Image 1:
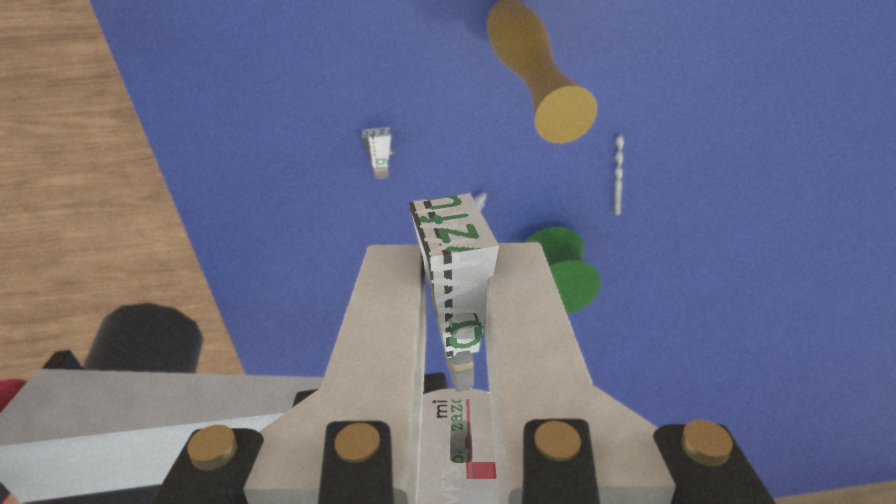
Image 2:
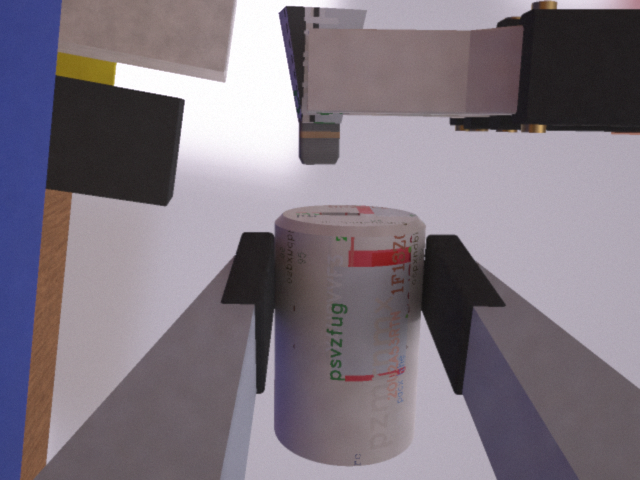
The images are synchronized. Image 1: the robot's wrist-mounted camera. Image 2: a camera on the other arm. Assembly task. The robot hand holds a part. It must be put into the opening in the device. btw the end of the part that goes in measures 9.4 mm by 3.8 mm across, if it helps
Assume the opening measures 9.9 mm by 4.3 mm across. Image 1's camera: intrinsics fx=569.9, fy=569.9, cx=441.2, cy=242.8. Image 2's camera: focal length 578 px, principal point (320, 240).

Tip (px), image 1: (459, 376)
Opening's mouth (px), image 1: (460, 440)
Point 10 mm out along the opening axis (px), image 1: (459, 404)
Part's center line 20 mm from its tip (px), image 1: (454, 292)
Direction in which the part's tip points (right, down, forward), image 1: [0.06, 0.85, 0.53]
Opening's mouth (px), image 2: (340, 213)
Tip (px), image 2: (318, 164)
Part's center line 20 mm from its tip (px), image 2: (320, 76)
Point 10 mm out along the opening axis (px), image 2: (341, 172)
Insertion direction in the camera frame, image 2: [-0.02, 0.98, 0.20]
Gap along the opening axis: 12 mm
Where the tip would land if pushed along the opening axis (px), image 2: (317, 213)
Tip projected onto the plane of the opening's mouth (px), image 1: (460, 418)
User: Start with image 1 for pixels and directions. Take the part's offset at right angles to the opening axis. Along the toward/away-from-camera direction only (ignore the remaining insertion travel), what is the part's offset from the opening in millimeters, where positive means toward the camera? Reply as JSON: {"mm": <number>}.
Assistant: {"mm": -5}
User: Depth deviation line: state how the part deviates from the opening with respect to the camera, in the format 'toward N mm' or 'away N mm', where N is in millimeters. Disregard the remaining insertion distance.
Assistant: away 5 mm
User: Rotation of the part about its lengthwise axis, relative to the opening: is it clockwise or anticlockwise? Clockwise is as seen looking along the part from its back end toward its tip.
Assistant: Anticlockwise
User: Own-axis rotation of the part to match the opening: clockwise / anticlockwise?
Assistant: Clockwise
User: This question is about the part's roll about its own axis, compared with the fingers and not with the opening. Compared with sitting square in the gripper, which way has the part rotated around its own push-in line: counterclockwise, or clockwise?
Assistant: It has rotated counterclockwise, by 12 degrees.
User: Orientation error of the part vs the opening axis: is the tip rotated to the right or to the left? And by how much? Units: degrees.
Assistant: Right, 1 degree
